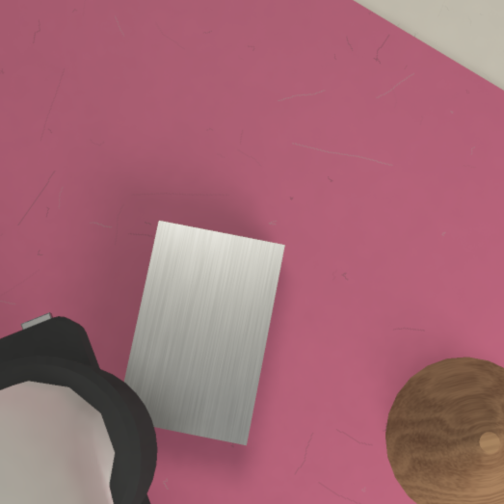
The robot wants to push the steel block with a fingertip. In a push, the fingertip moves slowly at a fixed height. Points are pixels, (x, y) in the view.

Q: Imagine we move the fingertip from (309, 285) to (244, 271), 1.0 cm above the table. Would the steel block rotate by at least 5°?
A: Yes.

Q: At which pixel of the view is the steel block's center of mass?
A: (203, 333)

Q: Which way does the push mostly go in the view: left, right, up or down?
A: left
